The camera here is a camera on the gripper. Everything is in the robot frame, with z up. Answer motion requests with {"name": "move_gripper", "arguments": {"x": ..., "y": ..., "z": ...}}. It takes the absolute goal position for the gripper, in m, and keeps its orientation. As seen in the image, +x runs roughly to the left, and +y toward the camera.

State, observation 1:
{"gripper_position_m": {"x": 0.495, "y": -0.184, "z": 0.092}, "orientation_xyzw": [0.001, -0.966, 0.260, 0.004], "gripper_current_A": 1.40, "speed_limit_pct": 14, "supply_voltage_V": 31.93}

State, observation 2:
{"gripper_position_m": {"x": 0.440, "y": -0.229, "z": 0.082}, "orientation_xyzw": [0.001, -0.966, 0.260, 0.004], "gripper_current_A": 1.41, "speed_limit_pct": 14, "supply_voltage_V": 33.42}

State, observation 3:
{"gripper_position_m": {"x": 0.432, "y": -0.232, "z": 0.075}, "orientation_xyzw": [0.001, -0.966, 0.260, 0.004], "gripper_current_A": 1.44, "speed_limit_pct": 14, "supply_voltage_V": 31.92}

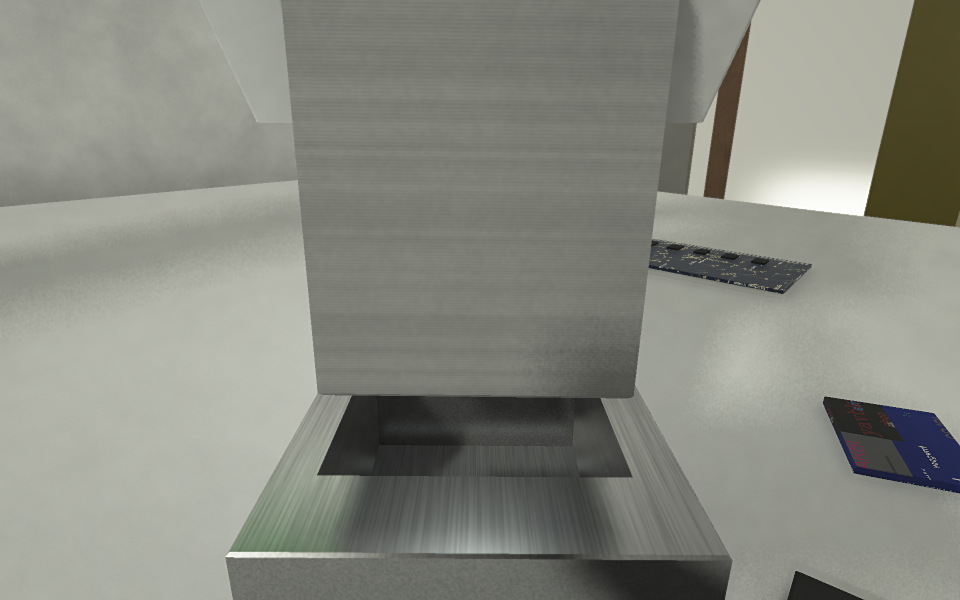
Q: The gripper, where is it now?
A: {"x": 0.432, "y": -0.232, "z": 0.075}
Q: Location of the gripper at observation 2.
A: {"x": 0.440, "y": -0.229, "z": 0.082}
